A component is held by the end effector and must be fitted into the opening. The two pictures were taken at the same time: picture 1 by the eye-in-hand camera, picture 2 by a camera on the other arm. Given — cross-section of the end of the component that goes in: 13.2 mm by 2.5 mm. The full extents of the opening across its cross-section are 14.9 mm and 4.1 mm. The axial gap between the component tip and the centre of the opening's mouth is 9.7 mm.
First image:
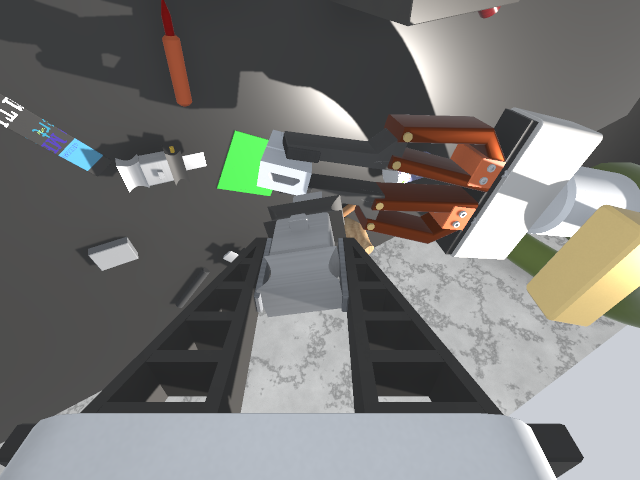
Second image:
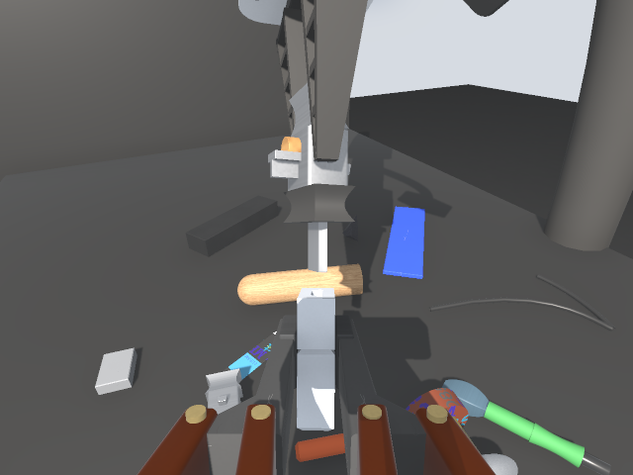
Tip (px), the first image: (308, 195)
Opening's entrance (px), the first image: (283, 179)
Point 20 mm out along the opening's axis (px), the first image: (279, 200)
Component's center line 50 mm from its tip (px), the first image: (303, 271)
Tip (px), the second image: (316, 270)
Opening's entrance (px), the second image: (317, 292)
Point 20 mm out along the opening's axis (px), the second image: (317, 240)
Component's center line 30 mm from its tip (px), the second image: (316, 184)
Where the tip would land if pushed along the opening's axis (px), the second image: (315, 298)
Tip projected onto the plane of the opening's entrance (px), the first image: (308, 185)
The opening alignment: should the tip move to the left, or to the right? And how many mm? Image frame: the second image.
0 mm
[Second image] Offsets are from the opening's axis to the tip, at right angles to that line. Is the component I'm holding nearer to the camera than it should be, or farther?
It's nearer than it should be.
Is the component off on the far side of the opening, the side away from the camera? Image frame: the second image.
No
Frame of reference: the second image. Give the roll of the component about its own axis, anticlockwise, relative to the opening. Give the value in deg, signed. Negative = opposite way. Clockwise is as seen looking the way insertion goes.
+26
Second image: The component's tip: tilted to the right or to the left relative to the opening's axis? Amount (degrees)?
0°
